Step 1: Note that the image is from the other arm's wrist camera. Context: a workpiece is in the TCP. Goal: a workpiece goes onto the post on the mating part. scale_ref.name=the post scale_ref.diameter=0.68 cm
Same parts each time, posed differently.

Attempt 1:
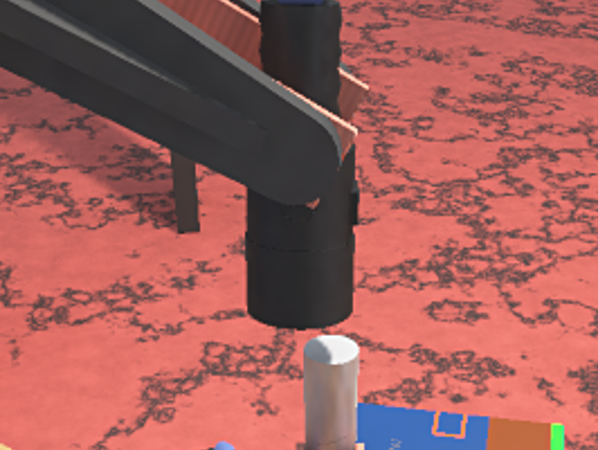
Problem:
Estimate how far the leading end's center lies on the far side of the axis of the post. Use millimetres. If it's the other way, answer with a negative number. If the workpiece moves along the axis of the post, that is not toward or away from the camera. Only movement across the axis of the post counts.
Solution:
0
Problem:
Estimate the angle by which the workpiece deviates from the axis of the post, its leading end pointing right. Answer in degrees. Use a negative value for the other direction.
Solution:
0
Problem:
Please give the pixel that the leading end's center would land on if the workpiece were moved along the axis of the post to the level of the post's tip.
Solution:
(300, 350)

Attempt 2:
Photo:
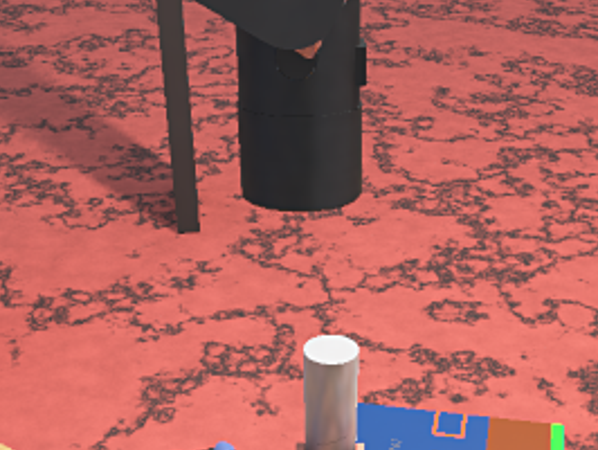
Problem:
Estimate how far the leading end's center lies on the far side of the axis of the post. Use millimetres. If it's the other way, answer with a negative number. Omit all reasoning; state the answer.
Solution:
-6
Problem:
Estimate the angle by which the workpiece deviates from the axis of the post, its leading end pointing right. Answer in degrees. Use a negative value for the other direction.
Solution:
1
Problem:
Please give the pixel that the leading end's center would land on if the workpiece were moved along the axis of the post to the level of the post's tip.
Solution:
(302, 374)

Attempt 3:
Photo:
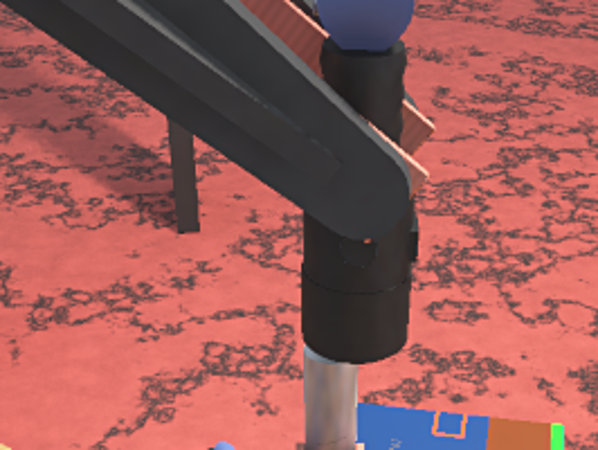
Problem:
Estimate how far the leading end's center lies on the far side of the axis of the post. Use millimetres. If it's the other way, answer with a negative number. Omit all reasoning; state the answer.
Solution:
-2
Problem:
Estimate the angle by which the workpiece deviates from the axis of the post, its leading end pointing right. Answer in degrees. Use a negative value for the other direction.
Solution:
0
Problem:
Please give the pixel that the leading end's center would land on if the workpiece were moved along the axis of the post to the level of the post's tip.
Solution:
(354, 359)
